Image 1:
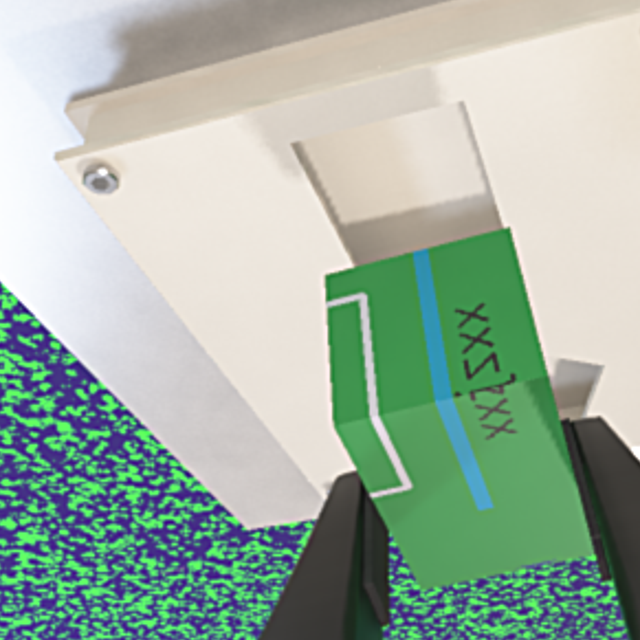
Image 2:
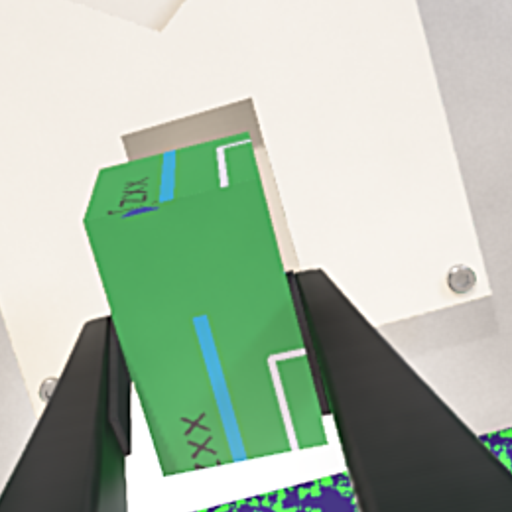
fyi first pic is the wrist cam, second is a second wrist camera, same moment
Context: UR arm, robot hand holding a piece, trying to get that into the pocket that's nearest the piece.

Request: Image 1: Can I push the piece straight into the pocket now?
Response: No. Swing the piece's back end 3 degrees left and 7 degrees away from the camera, pivoting on its leading end. Move the piece 4.0 mm left and 1.0 mm away from the camera. Then push it straight in.
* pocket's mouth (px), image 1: [414, 215]
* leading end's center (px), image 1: [451, 350]
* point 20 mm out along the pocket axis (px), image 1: [421, 312]
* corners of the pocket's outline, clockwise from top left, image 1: [289, 143], [464, 100], [518, 276], [374, 306]
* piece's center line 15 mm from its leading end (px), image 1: [465, 432]
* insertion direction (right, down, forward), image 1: [-0.03, -0.78, 0.62]
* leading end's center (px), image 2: [205, 266]
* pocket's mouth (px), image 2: [216, 221]
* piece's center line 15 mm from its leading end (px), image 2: [207, 304]
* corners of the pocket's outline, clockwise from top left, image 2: [120, 135], [251, 96], [310, 305], [182, 340]
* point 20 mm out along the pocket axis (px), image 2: [224, 246]
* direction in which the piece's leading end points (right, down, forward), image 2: [0.08, -0.26, 0.96]
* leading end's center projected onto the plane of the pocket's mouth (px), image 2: [197, 228]
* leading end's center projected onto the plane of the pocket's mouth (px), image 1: [437, 209]
